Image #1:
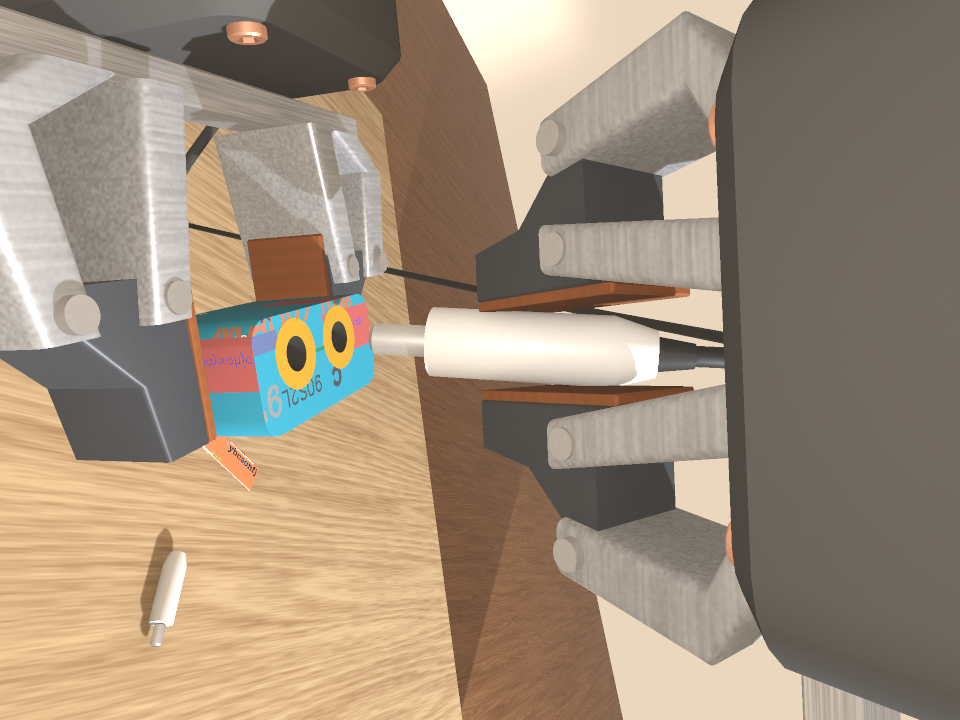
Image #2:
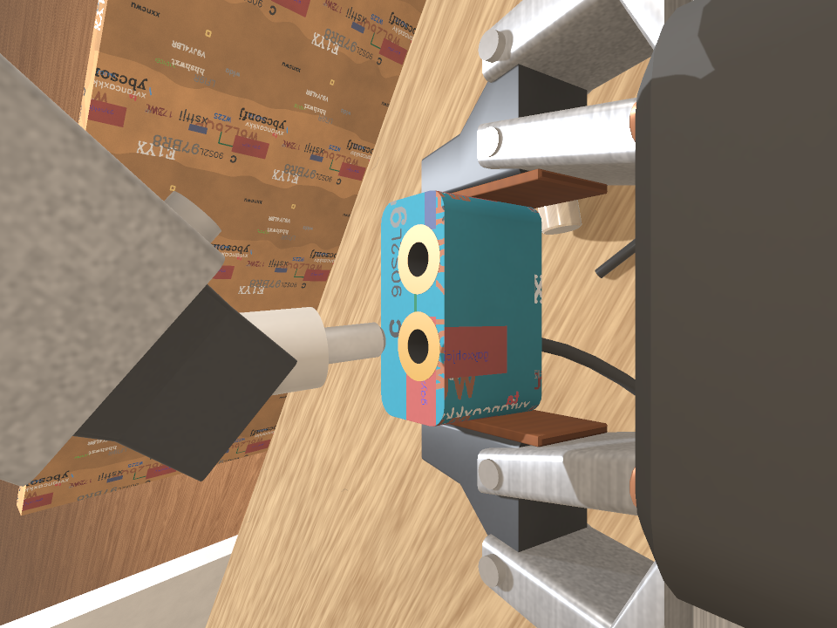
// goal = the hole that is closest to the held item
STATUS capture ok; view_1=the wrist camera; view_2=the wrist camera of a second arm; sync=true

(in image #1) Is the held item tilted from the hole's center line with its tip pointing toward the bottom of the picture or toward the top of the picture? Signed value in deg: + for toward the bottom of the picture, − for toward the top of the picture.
-6
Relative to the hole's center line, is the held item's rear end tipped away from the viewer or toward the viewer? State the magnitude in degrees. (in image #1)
6 degrees away
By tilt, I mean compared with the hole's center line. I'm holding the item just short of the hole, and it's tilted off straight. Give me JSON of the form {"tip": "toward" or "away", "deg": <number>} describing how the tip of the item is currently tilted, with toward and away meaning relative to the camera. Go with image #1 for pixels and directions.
{"tip": "toward", "deg": 6}
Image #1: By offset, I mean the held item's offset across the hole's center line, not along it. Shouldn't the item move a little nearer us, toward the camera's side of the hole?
No
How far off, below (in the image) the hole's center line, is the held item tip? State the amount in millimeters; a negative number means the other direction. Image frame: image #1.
1
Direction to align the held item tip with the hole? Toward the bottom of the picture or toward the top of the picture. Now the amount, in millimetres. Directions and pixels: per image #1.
1 mm up
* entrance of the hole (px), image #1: [339, 337]
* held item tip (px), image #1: [372, 338]
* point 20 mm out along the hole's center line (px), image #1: [442, 331]
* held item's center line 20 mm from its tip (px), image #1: [483, 344]
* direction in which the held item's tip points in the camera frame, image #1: [-0.98, -0.06, 0.17]
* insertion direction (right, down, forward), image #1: [-0.96, 0.04, 0.28]
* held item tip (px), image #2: [380, 339]
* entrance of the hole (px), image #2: [418, 346]
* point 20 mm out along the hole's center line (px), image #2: [306, 351]
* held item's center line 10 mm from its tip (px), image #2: [320, 346]
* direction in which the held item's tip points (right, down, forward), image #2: [0.86, -0.09, 0.50]
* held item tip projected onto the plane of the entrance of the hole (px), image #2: [416, 337]
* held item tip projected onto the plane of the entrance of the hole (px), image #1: [335, 340]
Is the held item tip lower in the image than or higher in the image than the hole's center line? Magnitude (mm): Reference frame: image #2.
1 mm higher
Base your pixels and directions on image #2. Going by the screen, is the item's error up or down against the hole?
The error is up on the screen.
